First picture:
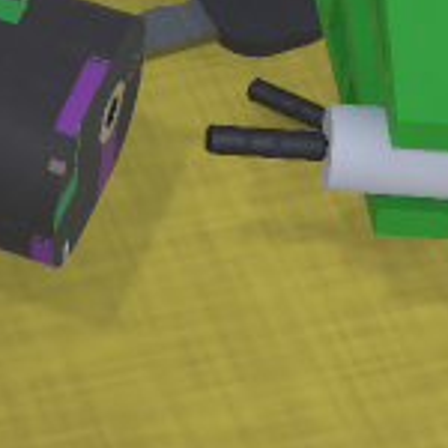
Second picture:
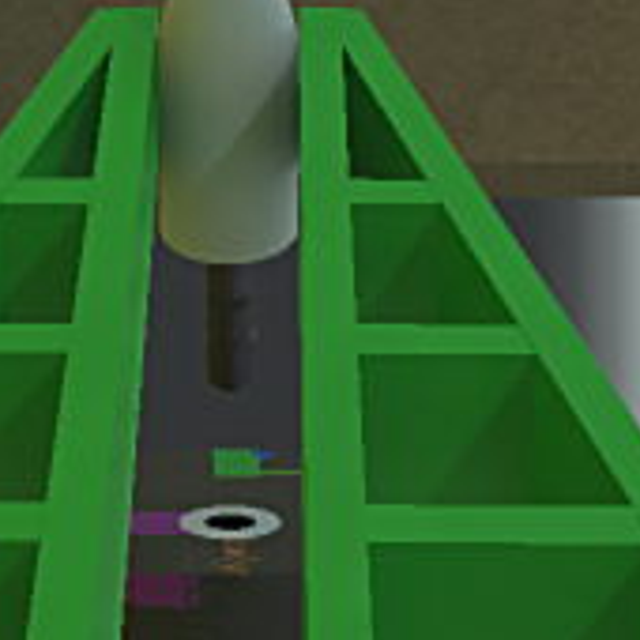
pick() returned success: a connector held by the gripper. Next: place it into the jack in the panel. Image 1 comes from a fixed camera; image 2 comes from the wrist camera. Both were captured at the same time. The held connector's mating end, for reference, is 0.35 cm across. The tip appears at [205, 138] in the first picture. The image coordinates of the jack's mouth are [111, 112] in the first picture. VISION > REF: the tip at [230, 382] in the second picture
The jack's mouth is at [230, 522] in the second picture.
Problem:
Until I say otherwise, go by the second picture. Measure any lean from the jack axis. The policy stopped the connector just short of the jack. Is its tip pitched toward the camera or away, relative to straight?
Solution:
Its tip is pitched away from the camera.

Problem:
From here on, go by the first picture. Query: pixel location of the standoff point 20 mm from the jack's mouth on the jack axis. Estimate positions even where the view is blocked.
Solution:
[274, 163]

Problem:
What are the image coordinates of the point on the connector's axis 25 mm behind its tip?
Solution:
[421, 153]

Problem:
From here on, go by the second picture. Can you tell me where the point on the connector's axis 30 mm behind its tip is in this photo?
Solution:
[227, 34]

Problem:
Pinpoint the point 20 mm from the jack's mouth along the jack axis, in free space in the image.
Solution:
[230, 273]

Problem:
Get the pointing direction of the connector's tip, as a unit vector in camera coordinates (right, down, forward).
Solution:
[0.01, 0.86, 0.51]

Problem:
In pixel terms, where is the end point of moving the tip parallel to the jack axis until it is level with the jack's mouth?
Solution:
[230, 524]

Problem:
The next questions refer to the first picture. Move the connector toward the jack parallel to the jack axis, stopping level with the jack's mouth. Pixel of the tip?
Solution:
[113, 109]
